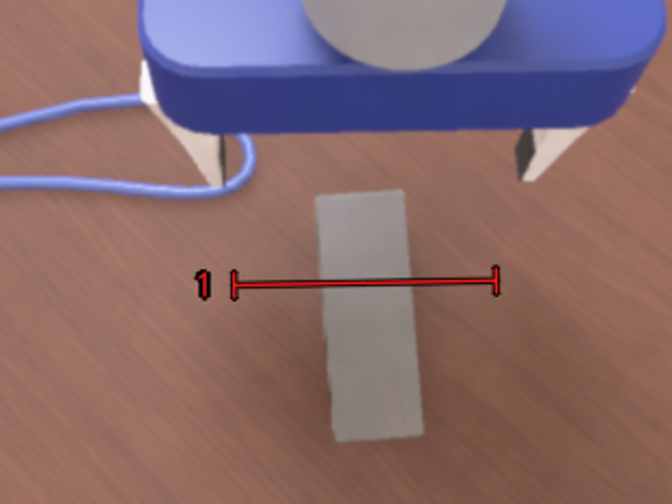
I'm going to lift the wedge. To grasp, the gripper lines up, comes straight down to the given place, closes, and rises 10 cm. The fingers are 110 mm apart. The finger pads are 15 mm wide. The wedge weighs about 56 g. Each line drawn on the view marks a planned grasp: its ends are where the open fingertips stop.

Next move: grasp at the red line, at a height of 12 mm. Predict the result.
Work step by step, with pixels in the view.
Open fingertips: [234, 285] and [496, 280]
Way in: clear.
The fingers overlap it by 14 mm from their tips.
Width at the pads: 36 mm
Once gripped, the pads press on it head-on.
Weight: about 56 g
Center of mass: [364, 289], 3 mm horizontally from the middle of where it's gripped
The pads can hold that.
Answer: It's held firmly, and lifts cleanly.
